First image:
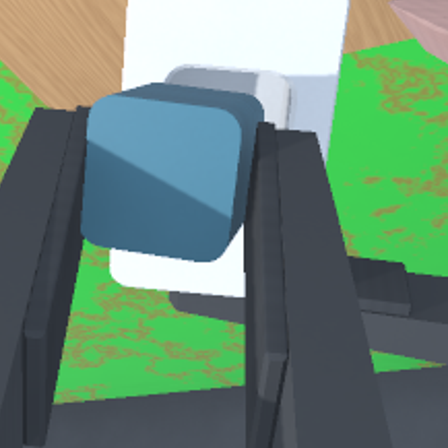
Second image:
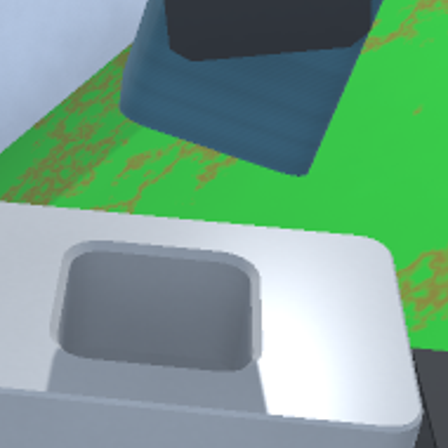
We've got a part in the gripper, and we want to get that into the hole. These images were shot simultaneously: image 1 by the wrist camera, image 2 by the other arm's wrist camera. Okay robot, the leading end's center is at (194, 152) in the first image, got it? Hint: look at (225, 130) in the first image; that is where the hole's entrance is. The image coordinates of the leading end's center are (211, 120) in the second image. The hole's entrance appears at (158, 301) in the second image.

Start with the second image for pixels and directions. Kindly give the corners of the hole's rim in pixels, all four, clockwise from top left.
(73, 241), (251, 258), (254, 369), (53, 349)

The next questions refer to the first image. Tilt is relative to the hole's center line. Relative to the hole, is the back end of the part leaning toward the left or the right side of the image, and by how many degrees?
Toward the left side, 9 degrees

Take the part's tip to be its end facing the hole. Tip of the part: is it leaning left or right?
Right.

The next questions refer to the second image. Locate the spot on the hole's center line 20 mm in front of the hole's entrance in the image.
(179, 117)

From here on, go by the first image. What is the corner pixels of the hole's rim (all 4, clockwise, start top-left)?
(169, 67), (294, 78), (279, 191), (160, 181)

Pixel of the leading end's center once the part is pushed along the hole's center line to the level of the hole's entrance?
(196, 108)

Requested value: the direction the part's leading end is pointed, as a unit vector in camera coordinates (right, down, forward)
[0.22, -0.13, 0.97]

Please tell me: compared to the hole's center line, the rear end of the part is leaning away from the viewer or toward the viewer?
Toward

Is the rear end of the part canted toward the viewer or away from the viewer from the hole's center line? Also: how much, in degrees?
Toward, 15°

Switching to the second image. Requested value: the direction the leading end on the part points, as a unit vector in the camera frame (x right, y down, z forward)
[-0.31, 0.83, 0.46]

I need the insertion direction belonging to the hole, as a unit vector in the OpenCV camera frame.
[-0.06, 0.79, 0.61]

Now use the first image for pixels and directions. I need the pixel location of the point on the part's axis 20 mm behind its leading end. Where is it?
(166, 173)

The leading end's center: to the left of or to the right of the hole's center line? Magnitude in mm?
Left, 4.5 mm

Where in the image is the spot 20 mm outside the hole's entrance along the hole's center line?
(227, 184)

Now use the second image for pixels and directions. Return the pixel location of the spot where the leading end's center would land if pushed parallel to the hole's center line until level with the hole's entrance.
(191, 277)

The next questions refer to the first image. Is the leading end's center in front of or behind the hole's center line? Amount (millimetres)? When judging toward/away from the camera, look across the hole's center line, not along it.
In front, 3.6 mm

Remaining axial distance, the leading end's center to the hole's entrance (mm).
17.6 mm
